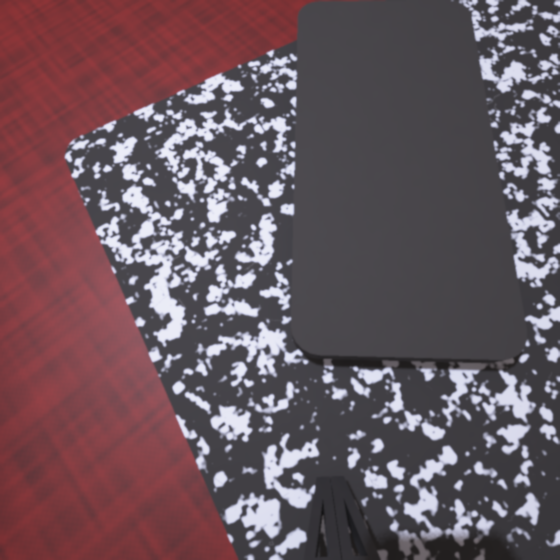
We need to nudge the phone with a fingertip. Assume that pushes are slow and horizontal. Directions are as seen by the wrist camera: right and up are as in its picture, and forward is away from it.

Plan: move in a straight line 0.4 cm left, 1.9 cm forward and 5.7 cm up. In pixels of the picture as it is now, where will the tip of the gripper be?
[310, 289]

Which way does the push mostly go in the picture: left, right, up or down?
up

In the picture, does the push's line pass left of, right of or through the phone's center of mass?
Left of it

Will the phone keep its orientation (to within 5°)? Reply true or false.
false
